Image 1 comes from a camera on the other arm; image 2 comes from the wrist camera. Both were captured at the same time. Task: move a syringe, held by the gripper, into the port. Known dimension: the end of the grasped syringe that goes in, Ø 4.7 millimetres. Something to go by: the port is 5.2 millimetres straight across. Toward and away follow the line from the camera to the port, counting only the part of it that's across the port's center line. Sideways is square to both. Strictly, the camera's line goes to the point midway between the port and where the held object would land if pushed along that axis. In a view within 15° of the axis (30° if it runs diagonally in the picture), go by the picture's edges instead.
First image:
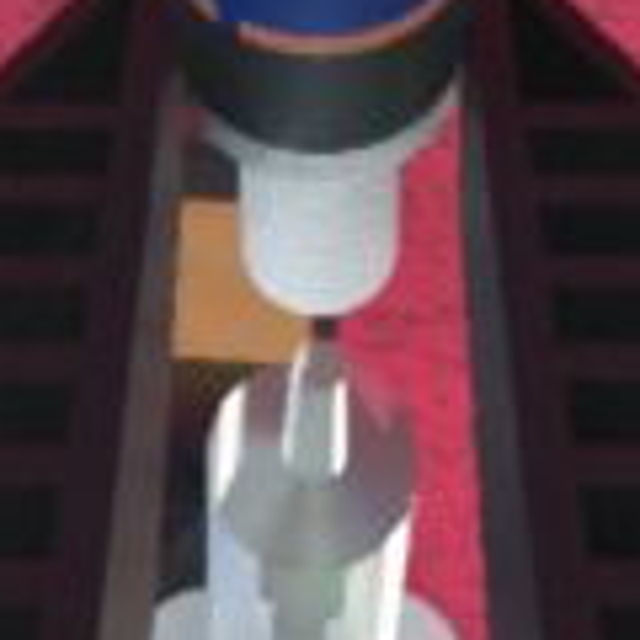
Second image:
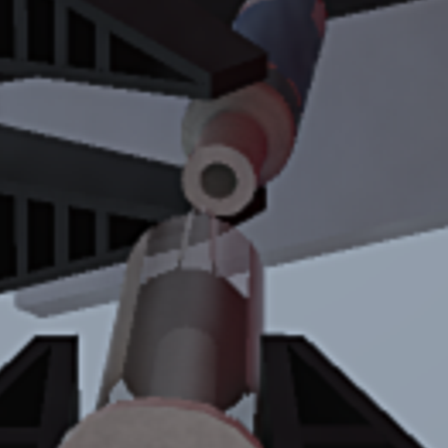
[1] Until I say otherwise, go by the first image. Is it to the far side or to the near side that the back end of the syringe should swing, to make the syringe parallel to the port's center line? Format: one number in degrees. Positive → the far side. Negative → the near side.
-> -5
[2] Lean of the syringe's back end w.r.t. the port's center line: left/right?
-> left
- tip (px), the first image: [320, 365]
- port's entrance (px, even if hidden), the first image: [319, 241]
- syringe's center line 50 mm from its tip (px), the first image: [304, 585]
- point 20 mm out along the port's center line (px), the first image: [319, 383]
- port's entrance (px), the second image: [218, 181]
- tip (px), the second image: [201, 221]
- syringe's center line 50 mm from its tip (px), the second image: [181, 403]
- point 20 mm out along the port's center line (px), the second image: [198, 228]
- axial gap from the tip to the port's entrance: 17.3 mm
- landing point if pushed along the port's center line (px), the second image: [218, 180]
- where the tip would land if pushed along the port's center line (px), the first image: [320, 242]
